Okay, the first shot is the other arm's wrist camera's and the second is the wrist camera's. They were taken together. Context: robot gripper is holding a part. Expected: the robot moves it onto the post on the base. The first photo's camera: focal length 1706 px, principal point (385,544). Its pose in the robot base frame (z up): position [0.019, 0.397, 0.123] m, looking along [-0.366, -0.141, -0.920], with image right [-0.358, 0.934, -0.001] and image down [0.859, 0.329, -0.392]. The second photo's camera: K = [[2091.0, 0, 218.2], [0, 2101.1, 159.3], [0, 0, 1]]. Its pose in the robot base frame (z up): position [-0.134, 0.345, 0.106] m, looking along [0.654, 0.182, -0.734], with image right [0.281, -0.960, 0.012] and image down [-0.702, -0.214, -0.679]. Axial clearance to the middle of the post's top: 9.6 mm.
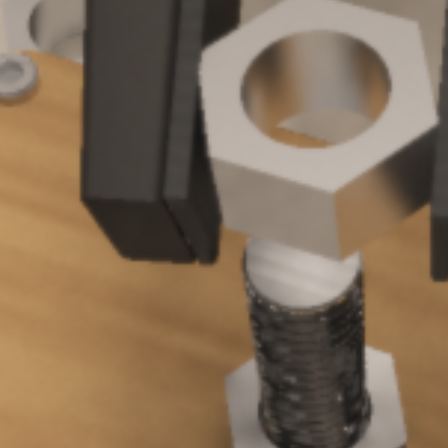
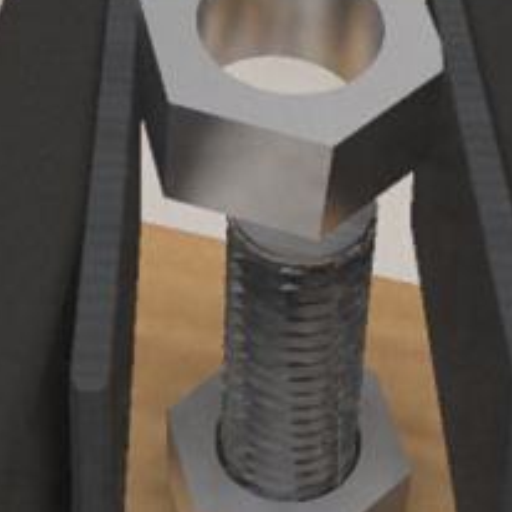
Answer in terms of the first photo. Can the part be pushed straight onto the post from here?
No. Swing the part's back end 2 deg to the right and 3 deg toward the viewer, pivoting on its lower end. Shift the part 2 mm to the left and 2 mm toward the viewer. Then guide it straight on.
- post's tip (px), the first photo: (302,258)
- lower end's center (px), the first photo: (324,164)
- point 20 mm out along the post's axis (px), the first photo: (289,99)
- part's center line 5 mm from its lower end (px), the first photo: (319,120)
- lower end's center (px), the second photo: (278,122)
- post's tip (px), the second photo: (302,201)
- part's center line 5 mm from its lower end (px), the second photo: (285,65)
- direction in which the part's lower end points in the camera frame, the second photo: [-0.06, 0.64, 0.76]
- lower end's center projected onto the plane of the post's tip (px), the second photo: (273,228)
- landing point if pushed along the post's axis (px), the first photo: (328,235)
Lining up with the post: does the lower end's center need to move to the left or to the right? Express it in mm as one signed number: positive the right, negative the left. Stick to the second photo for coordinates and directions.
2
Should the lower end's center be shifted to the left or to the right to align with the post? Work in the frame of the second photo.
right
